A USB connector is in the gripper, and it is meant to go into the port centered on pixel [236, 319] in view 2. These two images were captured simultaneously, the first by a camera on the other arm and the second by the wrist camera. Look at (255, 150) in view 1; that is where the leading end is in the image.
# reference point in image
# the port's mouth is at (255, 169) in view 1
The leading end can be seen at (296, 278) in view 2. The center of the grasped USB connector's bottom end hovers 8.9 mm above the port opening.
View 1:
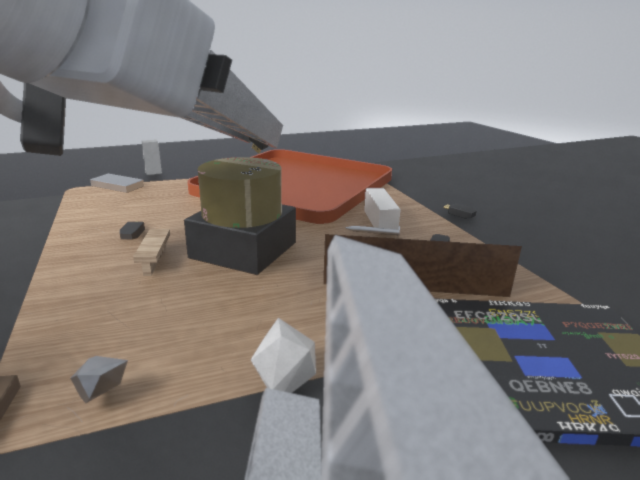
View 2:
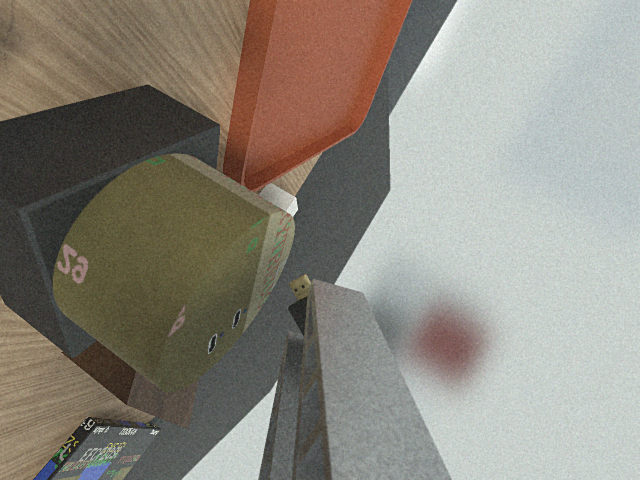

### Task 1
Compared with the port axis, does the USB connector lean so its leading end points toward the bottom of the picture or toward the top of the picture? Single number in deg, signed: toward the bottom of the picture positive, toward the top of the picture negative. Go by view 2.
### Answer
-27

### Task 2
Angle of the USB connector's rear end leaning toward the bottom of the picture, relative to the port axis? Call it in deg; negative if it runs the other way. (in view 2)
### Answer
27

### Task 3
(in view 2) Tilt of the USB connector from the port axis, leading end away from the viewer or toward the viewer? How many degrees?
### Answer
16° toward
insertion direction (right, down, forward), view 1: [-0.03, 0.91, 0.42]
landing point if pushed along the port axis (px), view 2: (275, 265)
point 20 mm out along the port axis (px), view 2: (286, 353)
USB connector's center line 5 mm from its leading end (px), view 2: (304, 291)
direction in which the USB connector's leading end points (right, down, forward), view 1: [-0.35, 0.61, 0.71]

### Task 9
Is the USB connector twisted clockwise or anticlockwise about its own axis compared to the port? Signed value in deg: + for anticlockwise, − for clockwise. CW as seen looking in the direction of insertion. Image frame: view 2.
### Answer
-10

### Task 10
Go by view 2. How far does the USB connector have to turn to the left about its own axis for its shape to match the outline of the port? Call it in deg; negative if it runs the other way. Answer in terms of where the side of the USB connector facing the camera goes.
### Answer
10
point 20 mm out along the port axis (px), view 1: (254, 142)
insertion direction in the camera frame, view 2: [-0.84, -0.50, 0.20]
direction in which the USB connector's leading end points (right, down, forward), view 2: [-0.49, -0.87, 0.04]
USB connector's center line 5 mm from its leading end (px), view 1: (257, 145)
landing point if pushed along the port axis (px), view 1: (256, 161)

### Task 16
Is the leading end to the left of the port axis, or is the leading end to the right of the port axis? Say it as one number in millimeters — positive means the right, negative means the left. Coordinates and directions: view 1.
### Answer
1

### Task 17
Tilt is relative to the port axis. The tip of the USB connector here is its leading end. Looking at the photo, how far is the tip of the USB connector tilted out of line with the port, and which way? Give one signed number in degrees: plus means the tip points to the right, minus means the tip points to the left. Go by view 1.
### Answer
-16°
